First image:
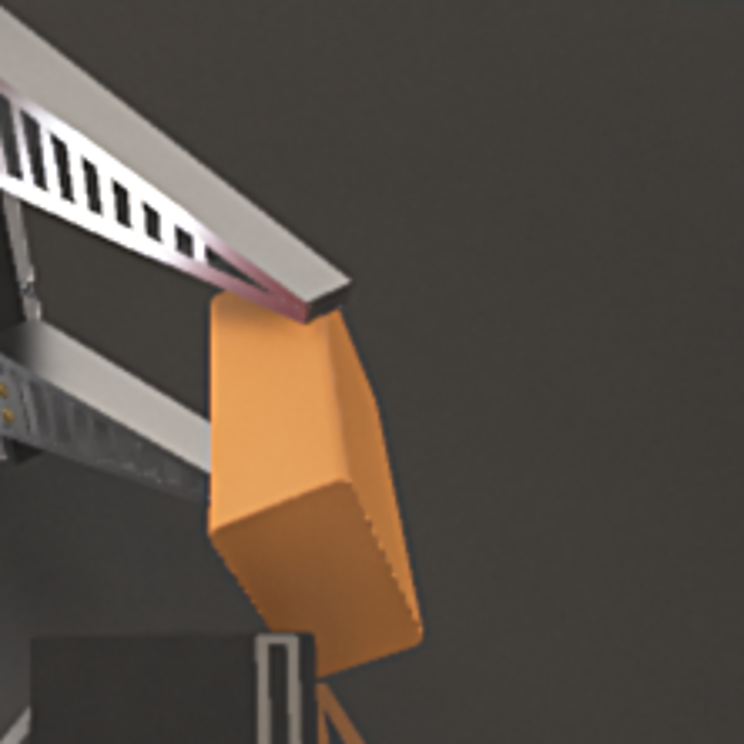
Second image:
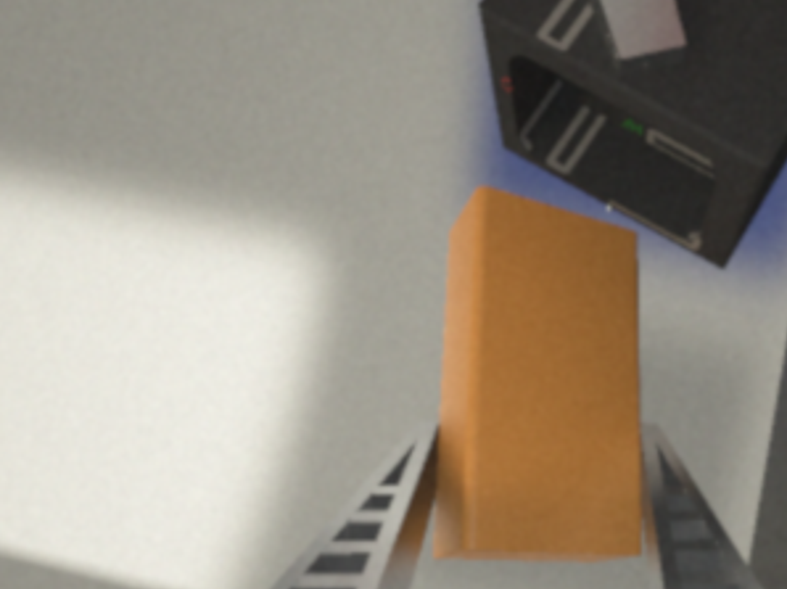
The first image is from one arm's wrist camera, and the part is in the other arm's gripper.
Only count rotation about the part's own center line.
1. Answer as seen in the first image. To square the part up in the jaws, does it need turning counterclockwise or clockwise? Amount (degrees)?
Clockwise, 26 degrees
